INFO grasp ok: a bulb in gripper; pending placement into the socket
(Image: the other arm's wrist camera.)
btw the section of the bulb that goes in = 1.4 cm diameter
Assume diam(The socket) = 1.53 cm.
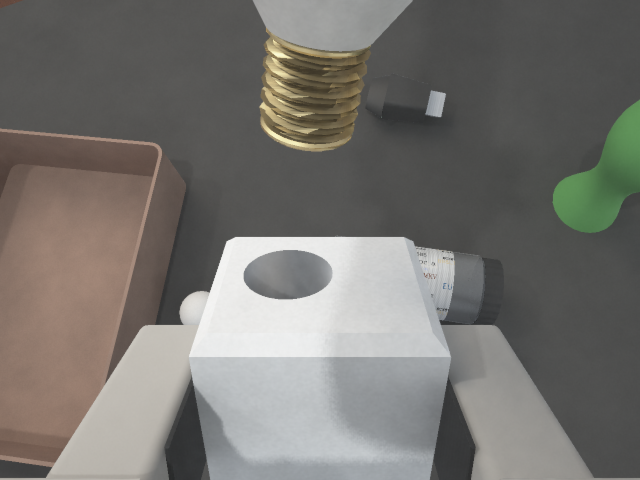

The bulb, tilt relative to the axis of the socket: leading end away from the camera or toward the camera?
Away
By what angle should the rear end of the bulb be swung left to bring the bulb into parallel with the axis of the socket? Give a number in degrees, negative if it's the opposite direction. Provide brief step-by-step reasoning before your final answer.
Leading end at [306, 127]
10 mm back along its center line: [315, 60]
If it were straight, that would be at [305, 55]
The difference has a component of 9.8 px right
At about 7.48 px/mm, that's 9.8 / 7.48 = 1.3 mm
Its rear end leans asin(1.3 / 10) = 7° that way, so its leading end points left
So: 7
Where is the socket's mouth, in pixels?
[288, 272]
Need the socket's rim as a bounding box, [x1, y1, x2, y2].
[243, 250, 332, 299]
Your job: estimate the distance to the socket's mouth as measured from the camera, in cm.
8.4 cm
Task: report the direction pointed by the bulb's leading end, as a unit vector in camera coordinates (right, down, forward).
[-0.14, 0.74, 0.65]
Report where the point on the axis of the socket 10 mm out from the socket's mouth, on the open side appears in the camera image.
[286, 220]
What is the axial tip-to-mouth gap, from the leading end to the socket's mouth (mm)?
25.3 mm
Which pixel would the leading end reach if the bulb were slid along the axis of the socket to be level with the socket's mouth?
[308, 273]
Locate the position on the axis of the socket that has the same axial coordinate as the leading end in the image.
[282, 127]
